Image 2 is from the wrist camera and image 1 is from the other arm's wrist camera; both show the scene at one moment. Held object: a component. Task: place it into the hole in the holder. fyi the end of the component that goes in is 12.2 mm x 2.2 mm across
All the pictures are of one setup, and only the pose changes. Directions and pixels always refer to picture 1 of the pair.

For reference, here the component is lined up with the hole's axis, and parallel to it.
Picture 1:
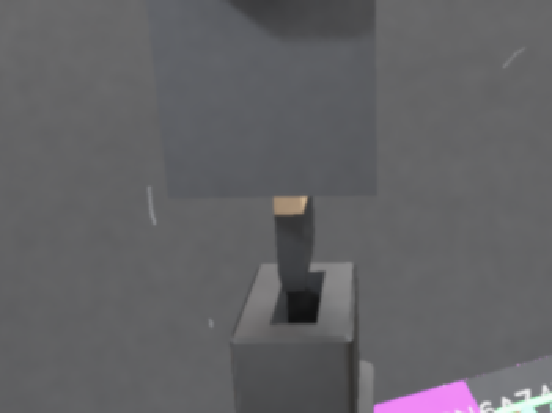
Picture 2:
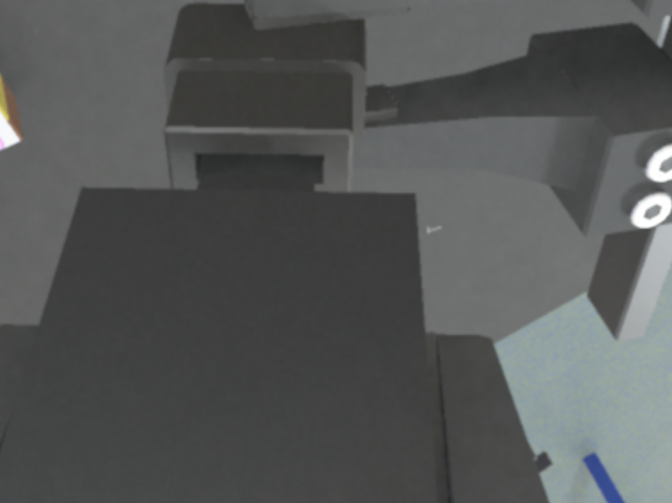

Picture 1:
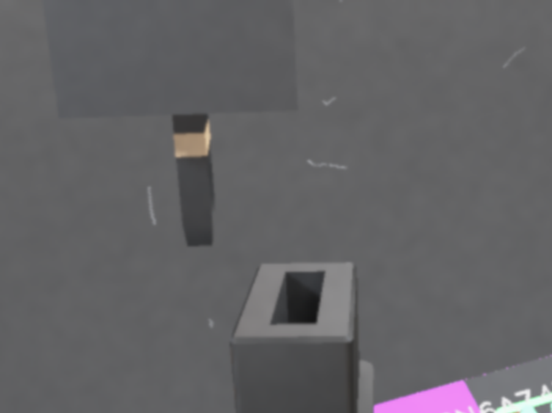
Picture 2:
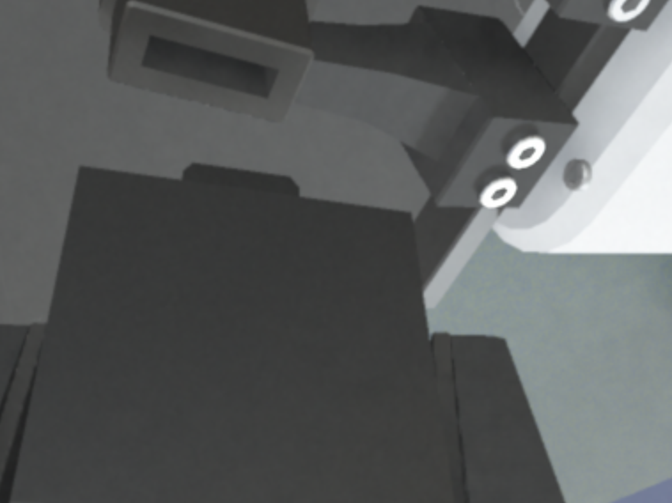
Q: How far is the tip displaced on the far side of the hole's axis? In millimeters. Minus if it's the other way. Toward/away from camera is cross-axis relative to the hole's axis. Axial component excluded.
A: -4.1
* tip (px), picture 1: (201, 231)

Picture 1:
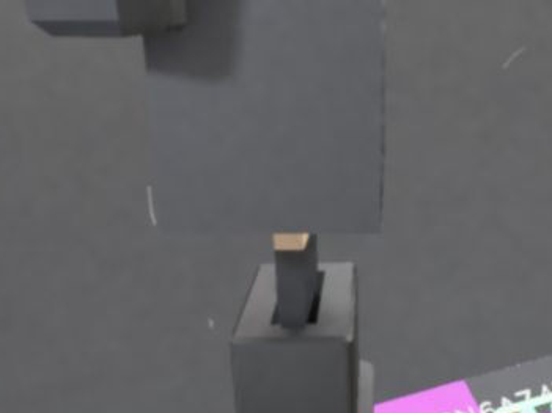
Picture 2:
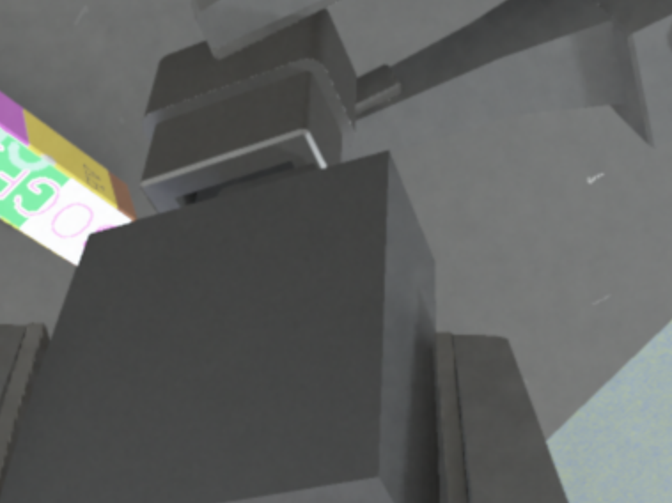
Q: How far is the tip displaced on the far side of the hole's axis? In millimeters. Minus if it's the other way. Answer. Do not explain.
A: -3.9
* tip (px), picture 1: (299, 307)

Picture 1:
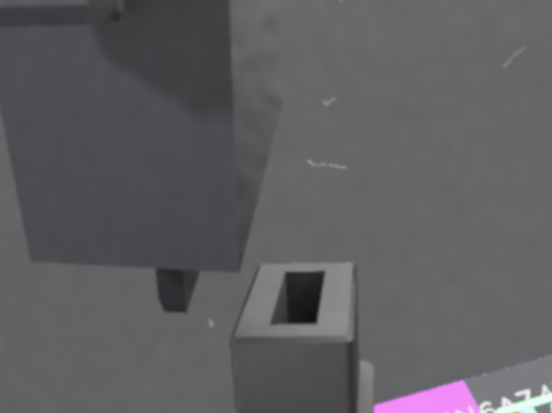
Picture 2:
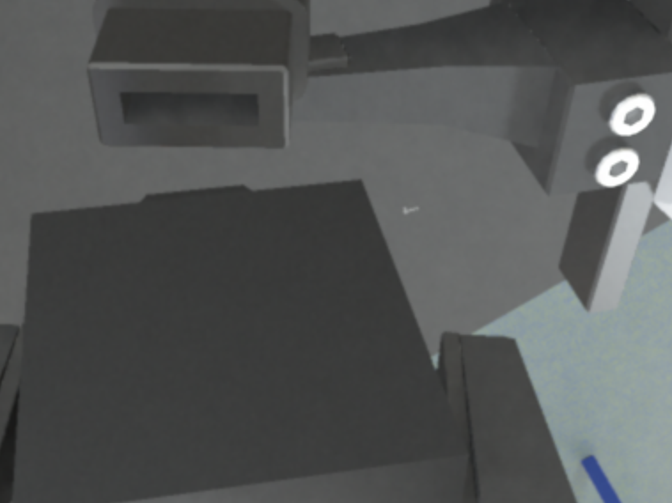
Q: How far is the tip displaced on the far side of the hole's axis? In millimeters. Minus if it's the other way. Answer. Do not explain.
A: +1.7
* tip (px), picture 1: (186, 281)
